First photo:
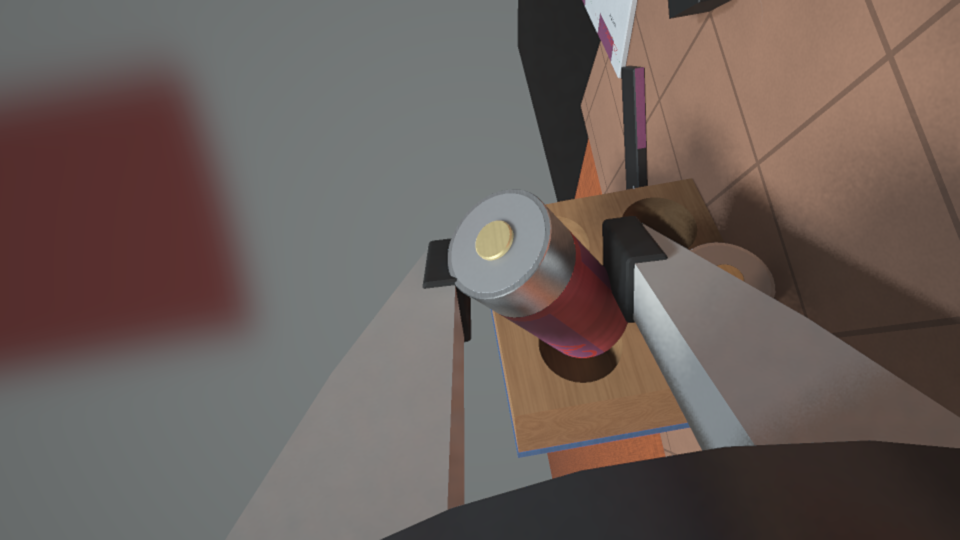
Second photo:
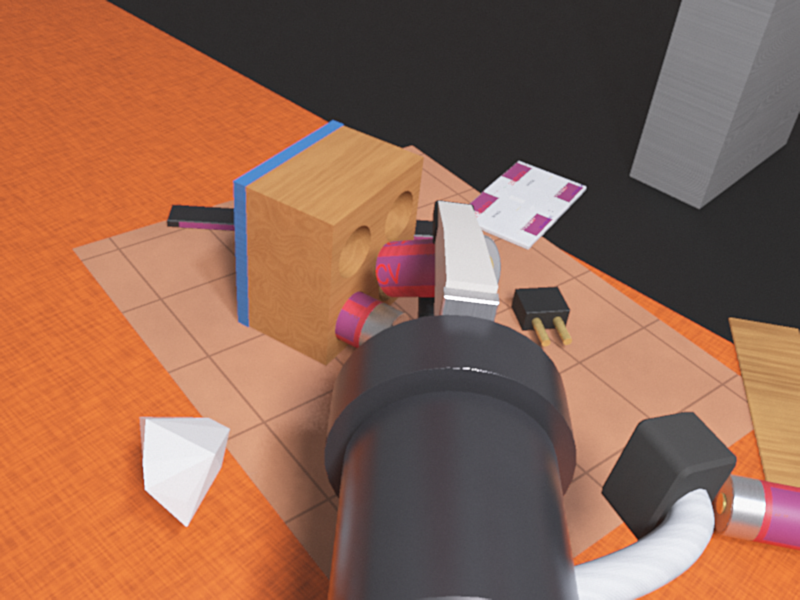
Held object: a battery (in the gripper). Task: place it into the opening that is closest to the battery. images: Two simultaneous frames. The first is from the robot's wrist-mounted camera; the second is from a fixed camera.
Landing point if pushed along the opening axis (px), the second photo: (354, 252)
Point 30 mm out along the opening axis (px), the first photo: (587, 298)
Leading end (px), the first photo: (585, 313)
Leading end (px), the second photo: (393, 269)

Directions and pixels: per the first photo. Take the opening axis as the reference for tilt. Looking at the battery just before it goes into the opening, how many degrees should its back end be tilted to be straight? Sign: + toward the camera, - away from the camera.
-12.6°

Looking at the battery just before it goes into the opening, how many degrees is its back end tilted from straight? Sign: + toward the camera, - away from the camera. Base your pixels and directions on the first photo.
+12.6°
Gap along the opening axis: 21.5 mm
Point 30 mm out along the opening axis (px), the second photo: (409, 276)
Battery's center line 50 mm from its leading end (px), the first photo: (495, 241)
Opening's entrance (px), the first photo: (579, 342)

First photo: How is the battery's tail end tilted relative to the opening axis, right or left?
Left

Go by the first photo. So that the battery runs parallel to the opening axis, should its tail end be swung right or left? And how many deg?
Right, 25.2 degrees
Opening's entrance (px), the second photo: (355, 251)

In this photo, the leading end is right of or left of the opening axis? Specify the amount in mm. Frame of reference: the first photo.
Right, 0.1 mm
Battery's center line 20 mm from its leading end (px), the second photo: (428, 267)
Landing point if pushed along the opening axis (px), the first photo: (580, 343)
